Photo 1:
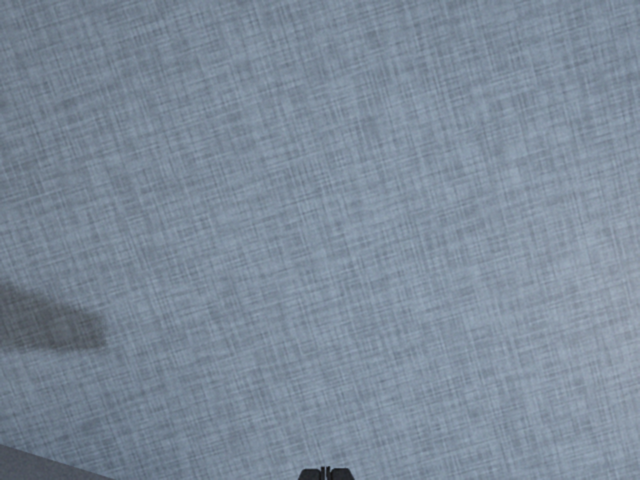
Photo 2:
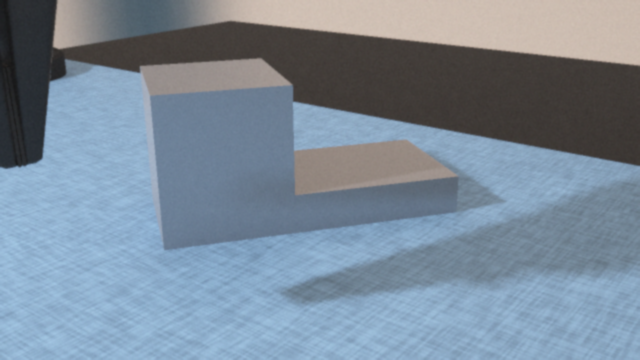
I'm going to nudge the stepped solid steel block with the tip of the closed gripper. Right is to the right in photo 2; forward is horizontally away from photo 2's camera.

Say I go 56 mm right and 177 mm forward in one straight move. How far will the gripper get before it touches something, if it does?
About 67 mm
